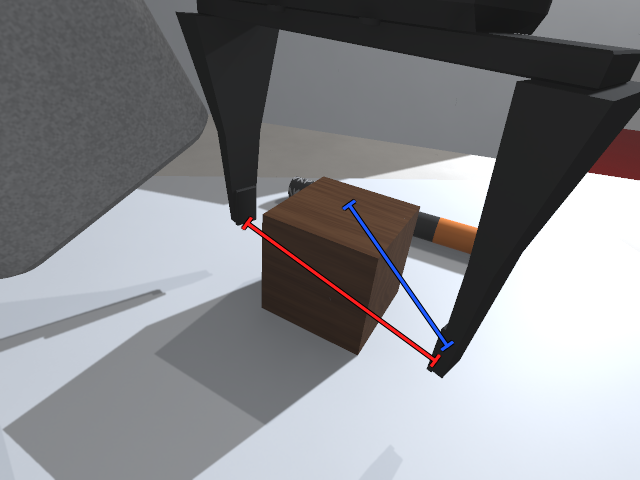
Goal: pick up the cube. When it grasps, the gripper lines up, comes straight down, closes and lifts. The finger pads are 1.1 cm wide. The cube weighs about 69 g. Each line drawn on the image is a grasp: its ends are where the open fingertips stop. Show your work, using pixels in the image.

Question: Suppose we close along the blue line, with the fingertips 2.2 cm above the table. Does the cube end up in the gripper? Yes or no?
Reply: Open fingertips: [349, 204] and [447, 345]
Way in: clear.
The fingers overlap it by 2.6 cm from their tips.
They meet a corner or a slope.
That's too steep for friction to hold.
Answer: No
